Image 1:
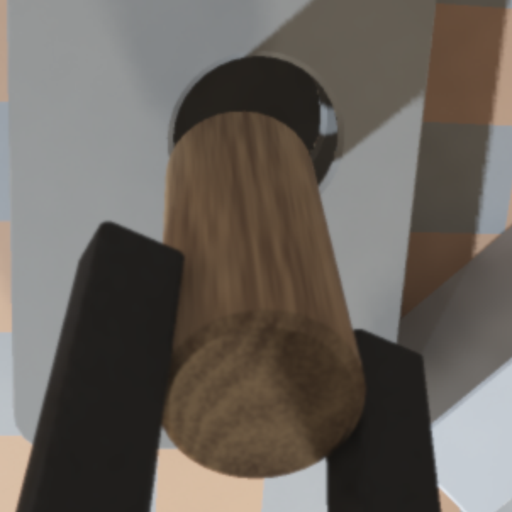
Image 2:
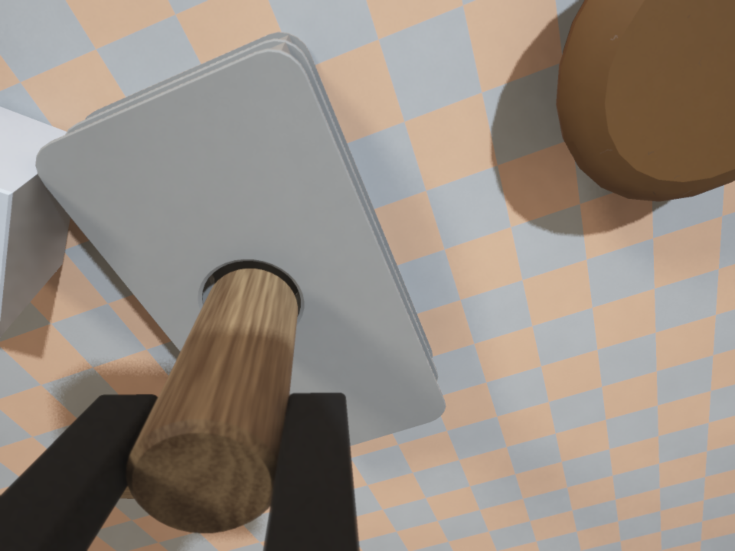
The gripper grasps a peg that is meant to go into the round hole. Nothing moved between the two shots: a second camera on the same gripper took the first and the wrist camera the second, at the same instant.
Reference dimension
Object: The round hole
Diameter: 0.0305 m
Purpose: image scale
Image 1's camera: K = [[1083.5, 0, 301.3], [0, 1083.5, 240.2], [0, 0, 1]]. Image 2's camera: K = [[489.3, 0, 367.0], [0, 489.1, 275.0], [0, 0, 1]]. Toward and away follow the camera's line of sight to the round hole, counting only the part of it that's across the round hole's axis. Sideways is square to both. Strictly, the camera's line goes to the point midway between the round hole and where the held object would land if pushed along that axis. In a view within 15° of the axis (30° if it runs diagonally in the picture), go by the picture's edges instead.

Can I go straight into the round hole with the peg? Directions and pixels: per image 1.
Not yet. Swing the peg's back end 8.0 deg to the right and 5.7 deg toward the viewer, pivoting on its leading end. Shift the peg 0.0057 m to the right and 0.0018 m toward the viewer. Then guide it straight in.
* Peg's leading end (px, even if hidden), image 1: (239, 177)
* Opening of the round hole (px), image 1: (257, 140)
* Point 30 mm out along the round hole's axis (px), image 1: (284, 188)
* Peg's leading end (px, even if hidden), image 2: (253, 307)
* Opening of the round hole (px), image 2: (251, 303)
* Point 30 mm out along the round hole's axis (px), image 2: (236, 372)
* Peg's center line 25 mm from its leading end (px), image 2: (240, 354)
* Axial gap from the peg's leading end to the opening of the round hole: 0.0093 m
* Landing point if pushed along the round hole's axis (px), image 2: (257, 288)
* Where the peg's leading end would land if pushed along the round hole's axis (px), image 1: (233, 162)
